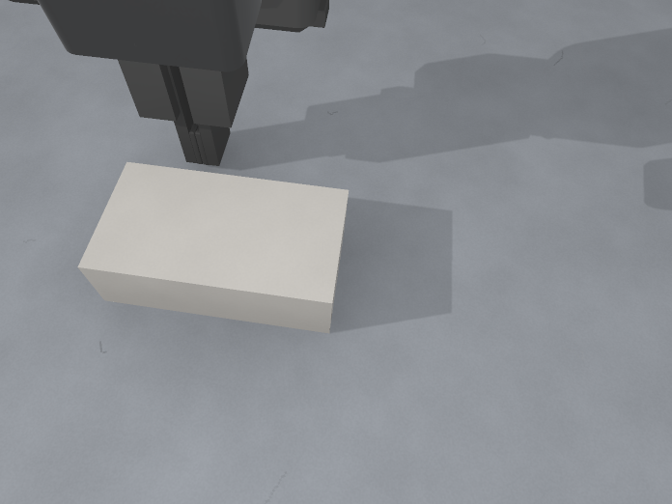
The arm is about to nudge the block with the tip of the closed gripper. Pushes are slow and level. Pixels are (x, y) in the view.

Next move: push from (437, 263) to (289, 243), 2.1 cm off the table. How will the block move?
It slides along with almost no turn.
